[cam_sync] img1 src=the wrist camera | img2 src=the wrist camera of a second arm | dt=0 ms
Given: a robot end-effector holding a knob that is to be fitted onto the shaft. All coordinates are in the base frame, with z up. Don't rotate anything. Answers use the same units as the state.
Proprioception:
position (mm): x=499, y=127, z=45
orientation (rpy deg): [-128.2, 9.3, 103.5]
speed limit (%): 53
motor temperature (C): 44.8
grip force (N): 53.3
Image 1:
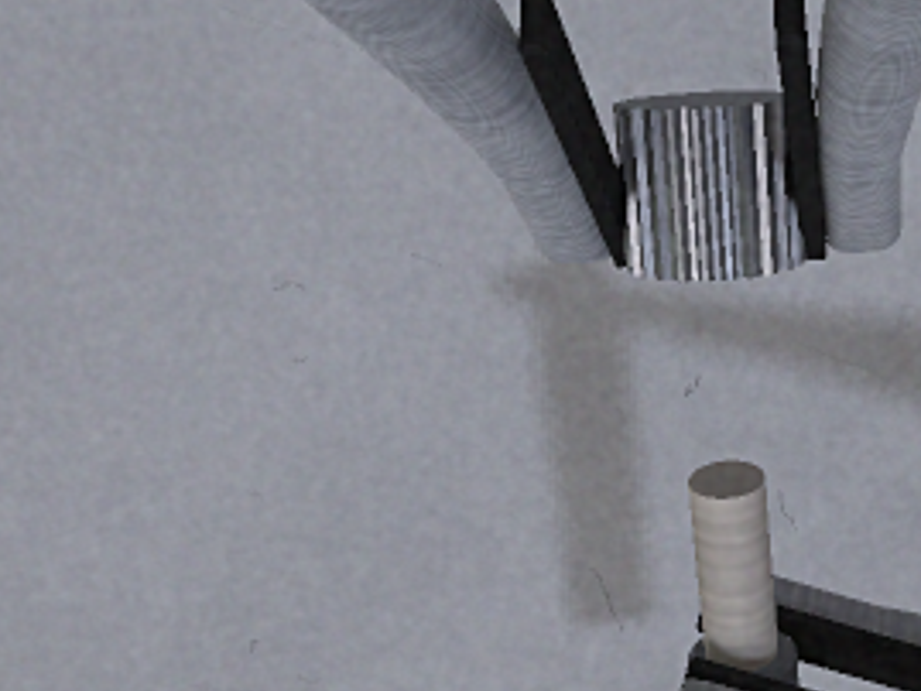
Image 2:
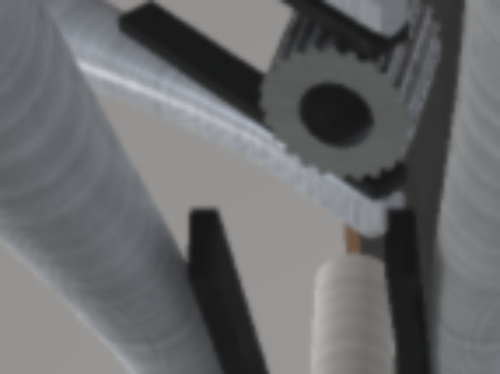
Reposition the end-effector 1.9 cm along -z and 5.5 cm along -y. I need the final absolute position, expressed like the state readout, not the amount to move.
x=499, y=72, z=26
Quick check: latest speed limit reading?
53%
